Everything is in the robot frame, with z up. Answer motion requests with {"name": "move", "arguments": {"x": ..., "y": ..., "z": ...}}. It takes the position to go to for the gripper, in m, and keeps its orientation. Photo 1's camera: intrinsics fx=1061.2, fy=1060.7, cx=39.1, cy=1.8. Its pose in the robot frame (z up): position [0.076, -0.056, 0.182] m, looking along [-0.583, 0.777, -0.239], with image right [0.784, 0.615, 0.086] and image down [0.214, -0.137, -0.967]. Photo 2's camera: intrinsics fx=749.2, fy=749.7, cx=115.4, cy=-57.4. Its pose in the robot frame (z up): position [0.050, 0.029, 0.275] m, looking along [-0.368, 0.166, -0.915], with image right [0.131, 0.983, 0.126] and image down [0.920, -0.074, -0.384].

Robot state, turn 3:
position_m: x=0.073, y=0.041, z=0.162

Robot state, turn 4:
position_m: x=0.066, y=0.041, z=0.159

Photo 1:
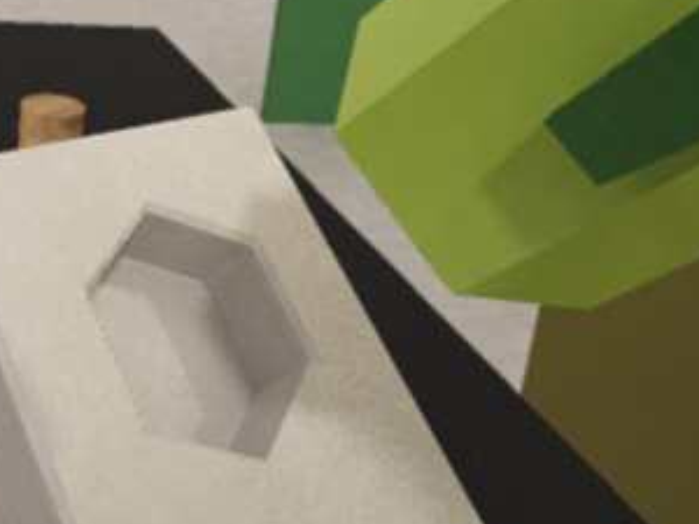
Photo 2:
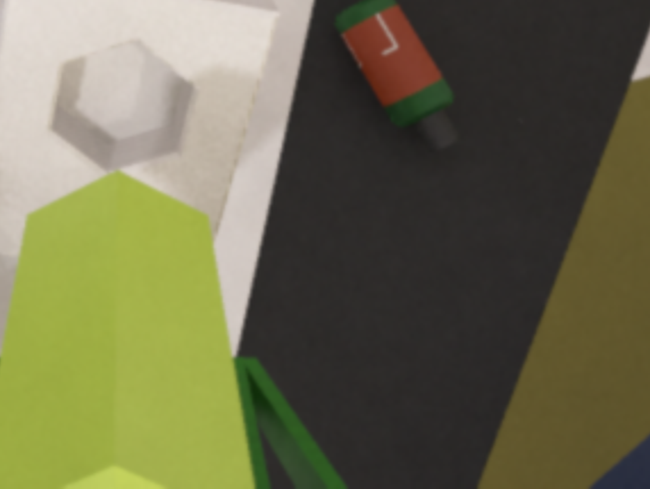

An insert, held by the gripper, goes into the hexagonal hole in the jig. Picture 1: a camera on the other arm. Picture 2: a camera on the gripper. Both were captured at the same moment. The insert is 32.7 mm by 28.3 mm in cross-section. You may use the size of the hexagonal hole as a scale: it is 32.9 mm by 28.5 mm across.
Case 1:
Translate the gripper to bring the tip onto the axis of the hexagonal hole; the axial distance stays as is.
{"name": "move", "arguments": {"x": 0.066, "y": 0.042, "z": 0.159}}

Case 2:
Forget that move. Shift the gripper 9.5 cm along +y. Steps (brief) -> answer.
Now at x=0.066, y=0.041, z=0.159
Move by x=0.000, y=0.095, z=0.000
x: 0.066 + 0.000 = 0.066
y: 0.041 + 0.095 = 0.136
z: 0.159 + 0.000 = 0.159
Final answer: {"name": "move", "arguments": {"x": 0.066, "y": 0.136, "z": 0.159}}
